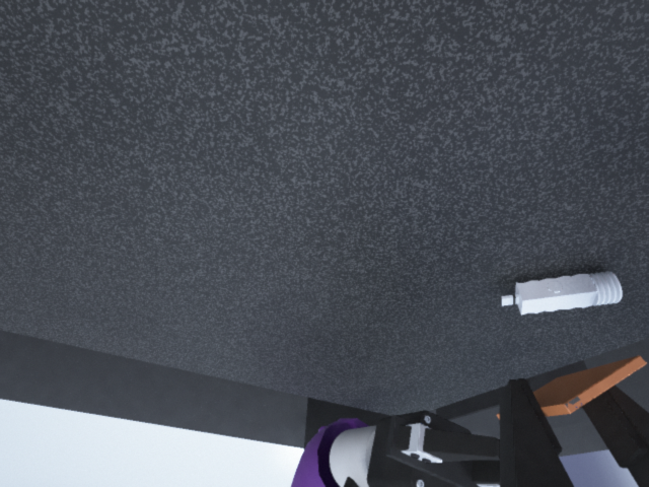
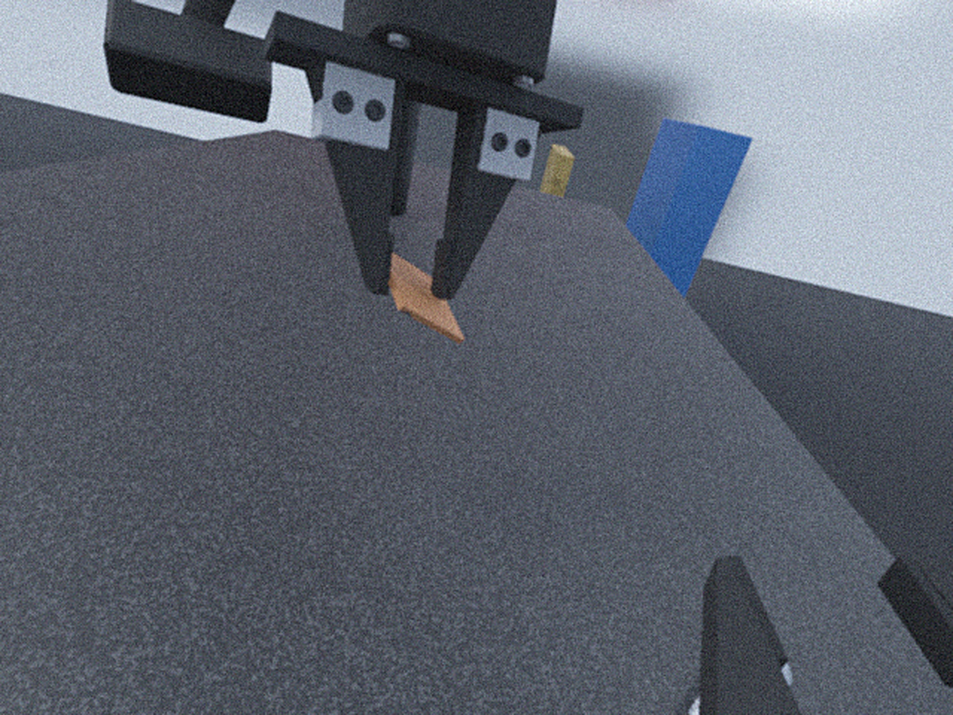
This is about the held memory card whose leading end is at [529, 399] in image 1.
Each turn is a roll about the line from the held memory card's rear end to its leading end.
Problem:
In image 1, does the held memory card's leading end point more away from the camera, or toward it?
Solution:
away
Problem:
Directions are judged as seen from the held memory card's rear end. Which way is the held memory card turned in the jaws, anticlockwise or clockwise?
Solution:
anticlockwise
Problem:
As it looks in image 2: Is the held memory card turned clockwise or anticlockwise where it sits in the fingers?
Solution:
clockwise
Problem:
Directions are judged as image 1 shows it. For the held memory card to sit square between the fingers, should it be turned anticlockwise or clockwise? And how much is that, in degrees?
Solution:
26° clockwise
